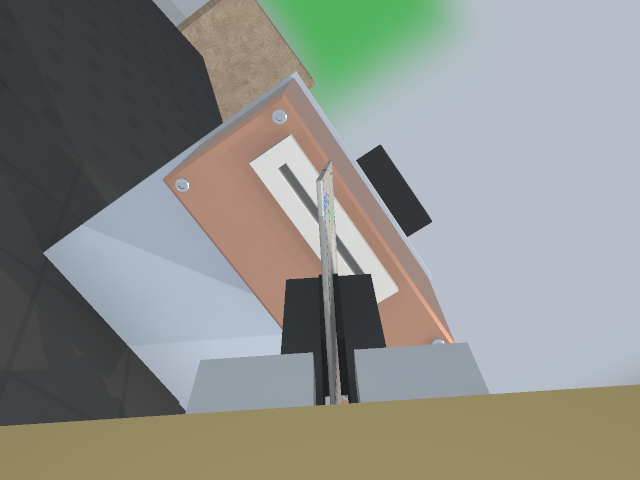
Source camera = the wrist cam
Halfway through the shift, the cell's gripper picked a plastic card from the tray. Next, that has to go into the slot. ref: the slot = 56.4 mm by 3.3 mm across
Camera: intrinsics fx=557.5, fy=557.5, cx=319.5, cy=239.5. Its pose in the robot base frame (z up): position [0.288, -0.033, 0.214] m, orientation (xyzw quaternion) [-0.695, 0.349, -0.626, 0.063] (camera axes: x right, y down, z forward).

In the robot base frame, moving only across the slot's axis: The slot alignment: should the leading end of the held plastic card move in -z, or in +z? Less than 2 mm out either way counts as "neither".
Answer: -z

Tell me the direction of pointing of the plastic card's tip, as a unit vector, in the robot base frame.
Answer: [0.97, -0.23, -0.08]

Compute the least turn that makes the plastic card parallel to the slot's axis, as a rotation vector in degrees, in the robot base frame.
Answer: [0, -5, 10]

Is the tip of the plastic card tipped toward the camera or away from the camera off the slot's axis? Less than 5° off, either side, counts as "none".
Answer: away

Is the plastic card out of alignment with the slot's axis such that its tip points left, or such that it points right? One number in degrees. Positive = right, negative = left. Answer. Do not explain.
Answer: 1

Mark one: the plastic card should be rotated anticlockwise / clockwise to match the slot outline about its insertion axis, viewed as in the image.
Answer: anticlockwise

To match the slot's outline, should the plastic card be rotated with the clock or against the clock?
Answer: against

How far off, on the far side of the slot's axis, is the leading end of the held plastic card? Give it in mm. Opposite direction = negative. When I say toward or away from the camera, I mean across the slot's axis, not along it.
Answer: -4

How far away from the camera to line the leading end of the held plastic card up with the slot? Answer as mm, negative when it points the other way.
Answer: 4
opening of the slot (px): (327, 229)
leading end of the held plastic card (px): (335, 246)
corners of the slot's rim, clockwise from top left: (277, 168), (285, 163), (372, 286), (365, 290)
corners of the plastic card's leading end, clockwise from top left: (328, 164), (331, 164), (341, 324), (338, 325)
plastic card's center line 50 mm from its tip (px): (332, 288)
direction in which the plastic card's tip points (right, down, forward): [0.04, -0.18, 0.98]
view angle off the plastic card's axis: 11°
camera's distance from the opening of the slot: 20.1 cm
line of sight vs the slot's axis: 20°
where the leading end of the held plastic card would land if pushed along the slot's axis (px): (334, 220)
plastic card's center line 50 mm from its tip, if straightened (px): (338, 326)
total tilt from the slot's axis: 11°
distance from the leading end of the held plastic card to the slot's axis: 4 mm
